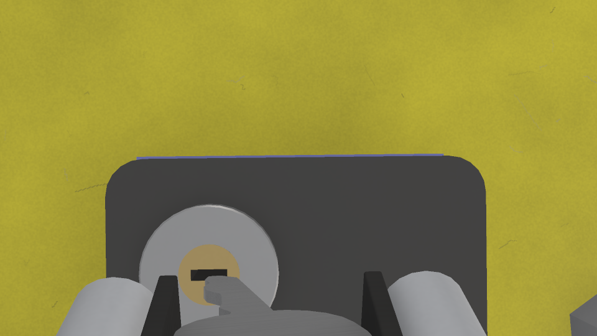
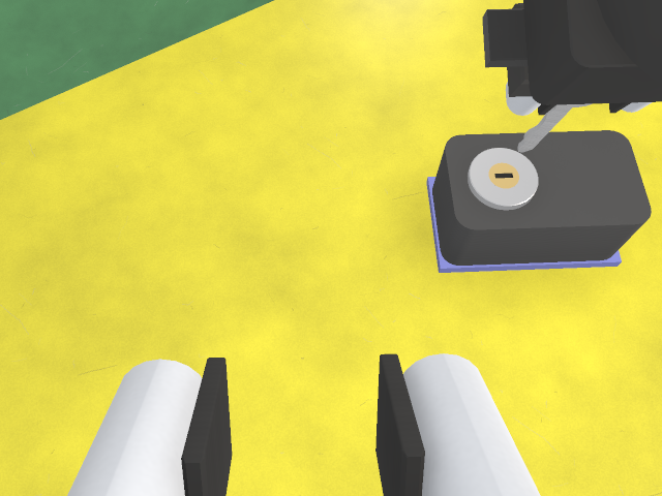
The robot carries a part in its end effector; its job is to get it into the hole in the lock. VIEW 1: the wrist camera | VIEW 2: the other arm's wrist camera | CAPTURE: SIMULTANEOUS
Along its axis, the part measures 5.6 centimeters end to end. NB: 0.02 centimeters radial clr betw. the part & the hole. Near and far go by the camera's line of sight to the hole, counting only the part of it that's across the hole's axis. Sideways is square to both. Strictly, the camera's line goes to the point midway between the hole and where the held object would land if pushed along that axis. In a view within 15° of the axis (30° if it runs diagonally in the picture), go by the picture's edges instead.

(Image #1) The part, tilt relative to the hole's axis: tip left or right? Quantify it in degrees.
left, 15°
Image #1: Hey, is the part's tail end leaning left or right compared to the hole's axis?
right
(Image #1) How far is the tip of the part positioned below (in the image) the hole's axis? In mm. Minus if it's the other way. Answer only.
-2
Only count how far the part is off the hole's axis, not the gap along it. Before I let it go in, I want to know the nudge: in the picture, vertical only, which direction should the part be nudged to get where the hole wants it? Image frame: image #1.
Down
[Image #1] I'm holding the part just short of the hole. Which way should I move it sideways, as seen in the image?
Left.
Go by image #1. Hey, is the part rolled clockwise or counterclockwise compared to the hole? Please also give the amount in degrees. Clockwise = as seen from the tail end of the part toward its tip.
0°
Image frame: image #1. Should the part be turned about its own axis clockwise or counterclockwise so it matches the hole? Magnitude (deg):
0°
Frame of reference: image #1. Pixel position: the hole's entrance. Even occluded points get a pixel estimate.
x=209, y=274
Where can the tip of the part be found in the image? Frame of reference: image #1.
x=214, y=281
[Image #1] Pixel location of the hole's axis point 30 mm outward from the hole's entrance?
x=191, y=306
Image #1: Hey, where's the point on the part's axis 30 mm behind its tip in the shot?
x=248, y=319
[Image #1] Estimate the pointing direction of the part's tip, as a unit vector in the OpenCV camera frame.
[-0.30, -0.01, 0.95]
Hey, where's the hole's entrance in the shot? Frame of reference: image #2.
x=503, y=175
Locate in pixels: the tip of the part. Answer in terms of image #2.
x=520, y=150
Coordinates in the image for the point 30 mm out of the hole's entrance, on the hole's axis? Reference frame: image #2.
x=523, y=135
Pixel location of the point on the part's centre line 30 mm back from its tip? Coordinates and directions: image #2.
x=561, y=105
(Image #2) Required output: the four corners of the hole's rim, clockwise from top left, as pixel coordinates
x=494, y=173, x=512, y=173, x=513, y=177, x=495, y=178
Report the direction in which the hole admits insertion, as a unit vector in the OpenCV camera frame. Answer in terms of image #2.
[-0.01, 0.44, 0.90]
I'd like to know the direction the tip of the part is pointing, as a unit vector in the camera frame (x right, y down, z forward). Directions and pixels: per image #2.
[-0.26, 0.43, 0.86]
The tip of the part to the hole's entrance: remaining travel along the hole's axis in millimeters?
17 mm
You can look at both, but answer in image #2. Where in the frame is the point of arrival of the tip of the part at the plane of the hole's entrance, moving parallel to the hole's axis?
x=509, y=172
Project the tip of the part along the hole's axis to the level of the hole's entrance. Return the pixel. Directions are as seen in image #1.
x=221, y=266
